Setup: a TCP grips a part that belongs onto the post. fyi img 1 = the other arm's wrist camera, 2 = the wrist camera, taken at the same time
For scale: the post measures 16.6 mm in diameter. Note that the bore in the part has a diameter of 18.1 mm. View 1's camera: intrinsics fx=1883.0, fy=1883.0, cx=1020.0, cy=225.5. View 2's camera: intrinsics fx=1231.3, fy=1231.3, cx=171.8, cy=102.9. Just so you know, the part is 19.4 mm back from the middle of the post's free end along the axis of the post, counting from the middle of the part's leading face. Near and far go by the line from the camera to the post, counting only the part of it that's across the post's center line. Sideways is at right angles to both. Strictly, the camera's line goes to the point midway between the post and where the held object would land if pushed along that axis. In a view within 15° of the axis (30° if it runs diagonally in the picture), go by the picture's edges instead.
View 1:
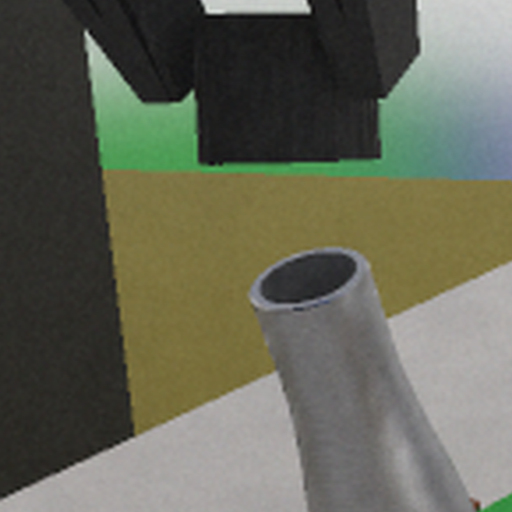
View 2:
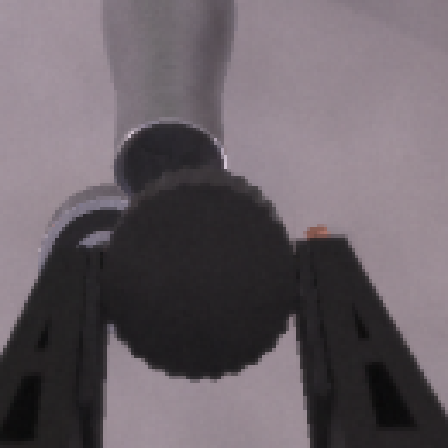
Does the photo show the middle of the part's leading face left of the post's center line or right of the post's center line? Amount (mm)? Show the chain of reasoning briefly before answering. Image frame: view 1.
Leading end at [291, 161], post at [308, 277]
Gap along the axis ≈ 19.4 mm
Pushed straight on, it lands at [331, 280]
Its miss has a component of 21.0 px right
Scale that way ≈ 7.47 px/mm
Offset = 21.0 / 7.47 = 2.8 mm
So: Right, 2.8 mm
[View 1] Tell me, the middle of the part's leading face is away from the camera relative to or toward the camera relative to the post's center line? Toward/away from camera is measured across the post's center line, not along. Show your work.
View 1: leading end at [291, 161], post at [308, 277]
View 2: leading end at [199, 253], post at [169, 168]
Let g be the gap along the axis, d the offset away from view 1's camera, and s the offset to the right in view 1
s ≈ 2.8 mm
In view 1 it looks 15.7 mm out along the axis: 0.88 g + 0.47 d = 15.7
In view 2 it looks 11.2 mm out along the axis: 0.55 g - 0.67 d - 0.5 s = 11.2
Solving: g = 19.4 mm, d = -2.9 mm
So: Toward
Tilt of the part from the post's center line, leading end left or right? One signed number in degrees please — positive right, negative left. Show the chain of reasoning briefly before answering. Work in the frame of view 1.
Leading end at [291, 161]
10 mm back along its center line: [287, 88]
If it were straight, that would be at [269, 97]
The difference has a component of 20.4 px right
At about 7.85 px/mm, that's 20.4 / 7.85 = 2.6 mm
Its tail end leans asin(2.6 / 10) = 15° that way, so its leading end points left
So: -15
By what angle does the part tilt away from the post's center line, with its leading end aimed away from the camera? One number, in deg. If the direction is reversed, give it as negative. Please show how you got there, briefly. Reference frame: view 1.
If it were straight, the part would be seen about 65° from end-on
It's seen about 89° from end-on
Its tail end leans 89 - 65 = 24° away from the camera, so its leading end points toward the camera
So: -24
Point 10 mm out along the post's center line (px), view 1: [287, 217]
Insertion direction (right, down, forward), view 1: [0.09, 0.85, 0.52]
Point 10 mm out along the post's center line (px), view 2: [169, 208]
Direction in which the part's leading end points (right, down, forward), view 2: [0.03, -0.05, 1.00]
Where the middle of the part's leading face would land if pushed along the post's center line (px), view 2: [196, 171]
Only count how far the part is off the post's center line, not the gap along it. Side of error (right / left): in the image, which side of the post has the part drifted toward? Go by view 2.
Right
